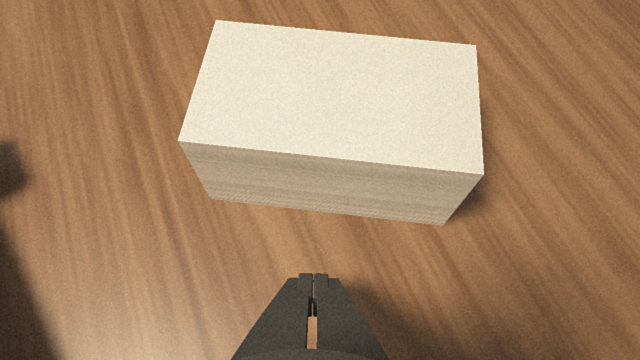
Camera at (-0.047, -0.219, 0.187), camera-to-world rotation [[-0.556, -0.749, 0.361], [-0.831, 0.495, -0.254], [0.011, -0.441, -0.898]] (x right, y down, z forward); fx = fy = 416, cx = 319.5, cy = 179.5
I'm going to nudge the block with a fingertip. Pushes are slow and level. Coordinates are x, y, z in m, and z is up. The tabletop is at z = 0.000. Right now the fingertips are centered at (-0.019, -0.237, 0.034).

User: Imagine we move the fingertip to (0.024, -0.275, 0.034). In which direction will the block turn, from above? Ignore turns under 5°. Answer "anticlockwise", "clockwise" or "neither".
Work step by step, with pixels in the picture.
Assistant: The push goes from (313, 281) to (330, 147).
In the picture, it goes mostly up.
The center of mass is at (334, 127). Projected to the push's height, it's at (334, 118).
The push's line passes through the center of mass.
Pushing up, through the center of mass, slides it with almost no turn.
Answer: neither

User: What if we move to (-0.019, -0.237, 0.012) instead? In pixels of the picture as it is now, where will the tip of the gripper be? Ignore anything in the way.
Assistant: (313, 293)

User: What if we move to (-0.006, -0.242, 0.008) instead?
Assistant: (306, 263)

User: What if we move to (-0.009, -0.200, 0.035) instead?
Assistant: (209, 317)

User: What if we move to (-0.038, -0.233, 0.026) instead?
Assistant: (331, 338)

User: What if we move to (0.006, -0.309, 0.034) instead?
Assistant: (420, 141)

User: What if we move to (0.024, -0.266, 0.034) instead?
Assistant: (314, 158)

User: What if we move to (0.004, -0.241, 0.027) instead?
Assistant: (290, 234)

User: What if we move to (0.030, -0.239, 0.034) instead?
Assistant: (250, 180)
